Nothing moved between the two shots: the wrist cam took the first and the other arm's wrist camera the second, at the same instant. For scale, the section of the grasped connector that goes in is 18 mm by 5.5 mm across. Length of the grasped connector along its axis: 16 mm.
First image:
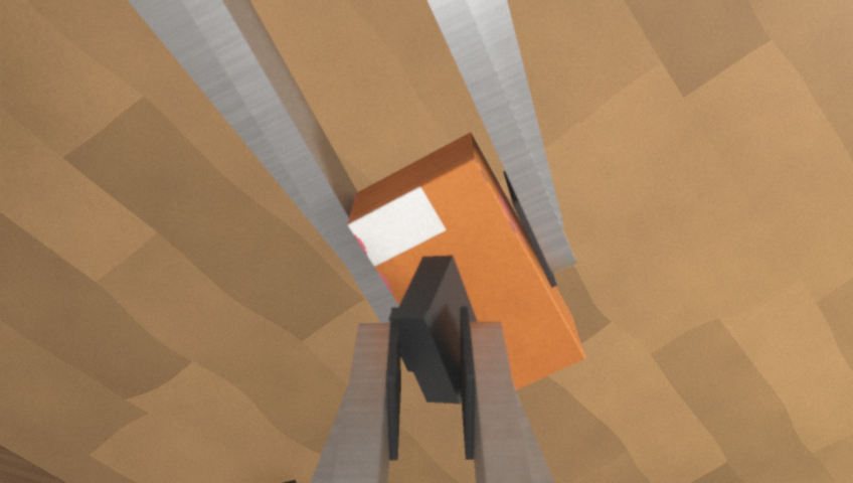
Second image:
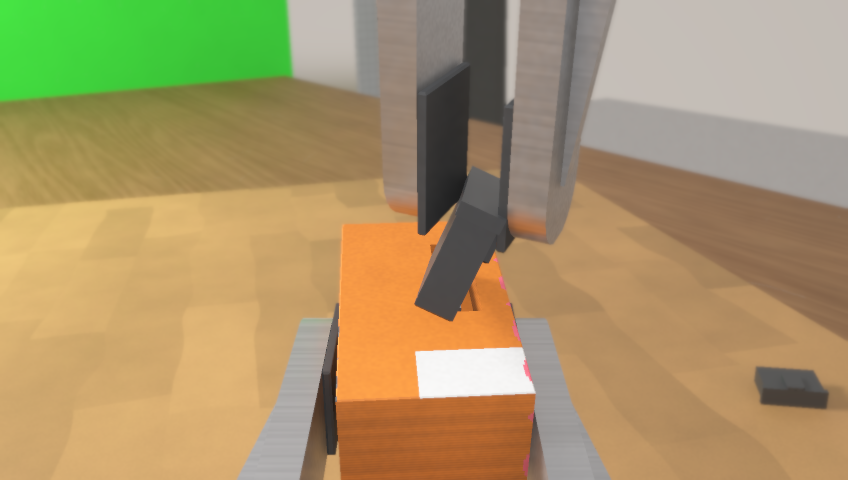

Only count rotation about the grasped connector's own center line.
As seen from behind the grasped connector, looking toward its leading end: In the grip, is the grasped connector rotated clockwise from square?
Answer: no
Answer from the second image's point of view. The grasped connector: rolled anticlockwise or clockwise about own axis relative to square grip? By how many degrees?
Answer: anticlockwise, 18°
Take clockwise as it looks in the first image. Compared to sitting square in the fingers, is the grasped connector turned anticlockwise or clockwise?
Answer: anticlockwise
